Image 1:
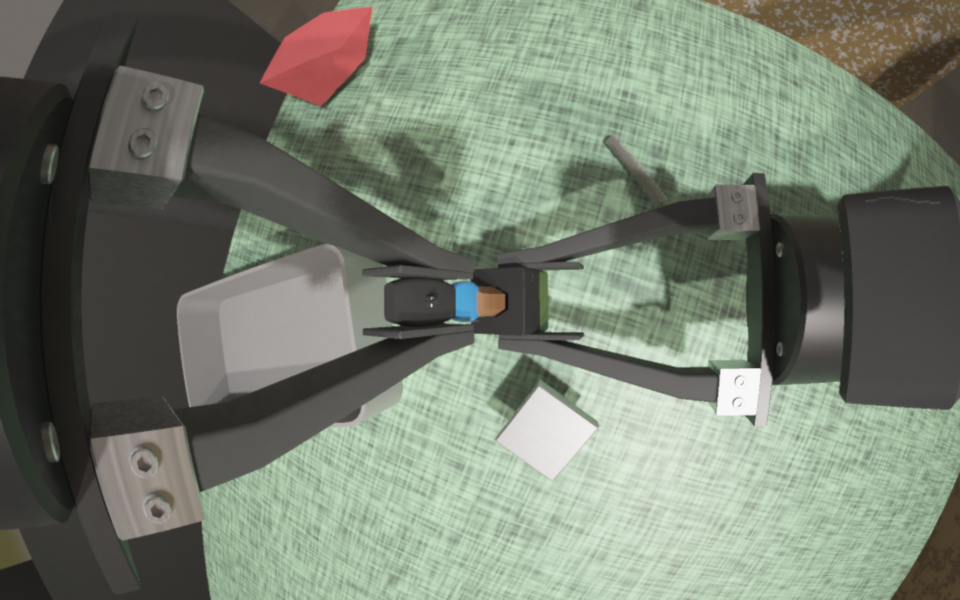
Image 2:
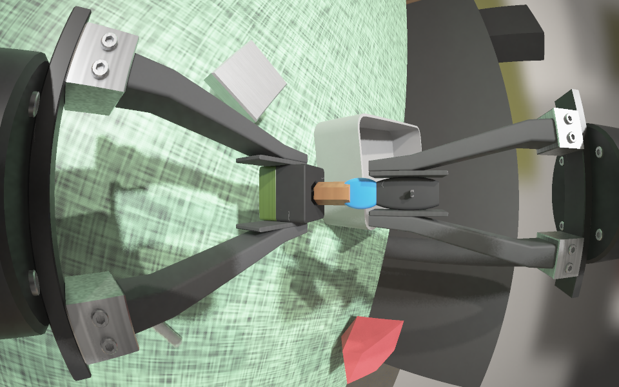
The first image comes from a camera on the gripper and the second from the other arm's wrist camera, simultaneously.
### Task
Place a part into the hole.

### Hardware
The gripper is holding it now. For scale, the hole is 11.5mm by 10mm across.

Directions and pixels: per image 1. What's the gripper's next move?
It's lined up and straight, so push it straight in.
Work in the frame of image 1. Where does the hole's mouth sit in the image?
(496, 301)
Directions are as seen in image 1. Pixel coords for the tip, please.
(494, 301)
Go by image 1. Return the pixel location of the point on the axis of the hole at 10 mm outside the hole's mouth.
(482, 301)
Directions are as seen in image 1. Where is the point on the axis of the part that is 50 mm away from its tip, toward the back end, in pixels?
(402, 301)
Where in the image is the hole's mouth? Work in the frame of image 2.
(315, 193)
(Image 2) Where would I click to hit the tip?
(317, 193)
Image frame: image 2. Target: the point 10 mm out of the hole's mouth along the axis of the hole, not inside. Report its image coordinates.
(335, 193)
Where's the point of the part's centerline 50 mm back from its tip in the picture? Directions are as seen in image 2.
(427, 193)
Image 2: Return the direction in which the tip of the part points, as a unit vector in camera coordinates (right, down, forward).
[-0.91, 0.00, 0.40]
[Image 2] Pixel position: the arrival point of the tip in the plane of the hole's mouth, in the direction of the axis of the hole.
(315, 193)
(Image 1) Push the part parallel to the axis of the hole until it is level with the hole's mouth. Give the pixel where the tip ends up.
(496, 301)
